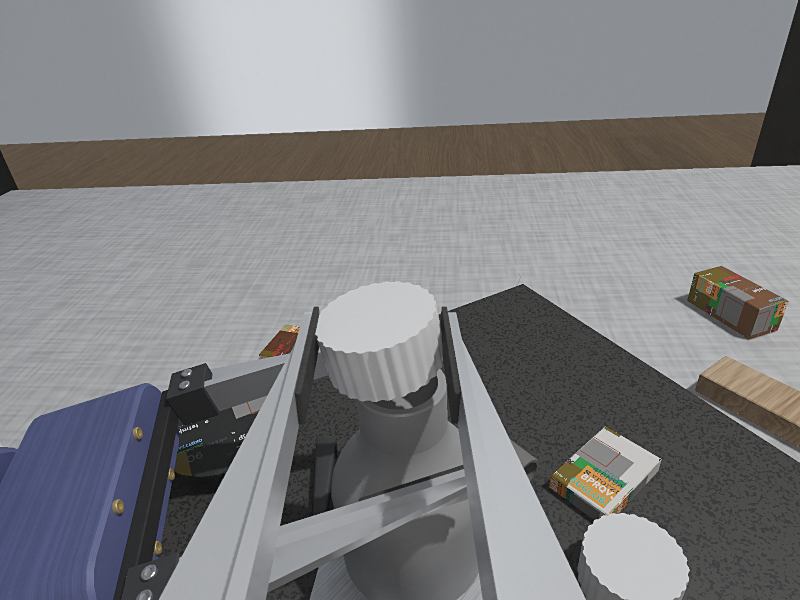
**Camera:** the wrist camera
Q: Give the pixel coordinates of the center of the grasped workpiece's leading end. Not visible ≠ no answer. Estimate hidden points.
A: x=386, y=360

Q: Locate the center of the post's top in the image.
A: x=400, y=382

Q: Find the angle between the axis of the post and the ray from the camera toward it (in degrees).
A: 49.3°

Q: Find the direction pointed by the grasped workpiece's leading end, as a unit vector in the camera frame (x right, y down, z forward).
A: [0.19, 0.83, 0.52]

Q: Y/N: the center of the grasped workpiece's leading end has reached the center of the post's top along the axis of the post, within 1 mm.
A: No

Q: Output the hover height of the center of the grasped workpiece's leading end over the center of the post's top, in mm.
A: 13 mm

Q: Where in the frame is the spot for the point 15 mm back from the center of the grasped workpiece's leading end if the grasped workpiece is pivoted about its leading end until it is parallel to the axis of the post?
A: x=383, y=324

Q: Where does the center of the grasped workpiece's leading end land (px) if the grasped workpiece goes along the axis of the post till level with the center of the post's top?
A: x=389, y=389

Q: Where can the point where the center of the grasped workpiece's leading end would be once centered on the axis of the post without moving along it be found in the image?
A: x=398, y=354

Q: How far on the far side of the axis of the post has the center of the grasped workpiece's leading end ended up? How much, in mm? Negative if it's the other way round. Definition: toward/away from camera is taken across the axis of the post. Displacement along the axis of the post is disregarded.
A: -3

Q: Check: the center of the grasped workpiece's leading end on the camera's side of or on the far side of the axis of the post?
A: Camera's side

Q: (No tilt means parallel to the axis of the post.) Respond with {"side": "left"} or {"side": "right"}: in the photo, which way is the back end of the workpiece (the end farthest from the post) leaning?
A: {"side": "left"}

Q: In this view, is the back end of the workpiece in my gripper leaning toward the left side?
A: Yes

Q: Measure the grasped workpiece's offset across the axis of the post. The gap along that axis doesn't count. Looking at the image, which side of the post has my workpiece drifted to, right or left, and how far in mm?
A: Left, 4 mm

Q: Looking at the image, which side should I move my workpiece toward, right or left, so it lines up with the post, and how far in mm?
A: Right, 4 mm
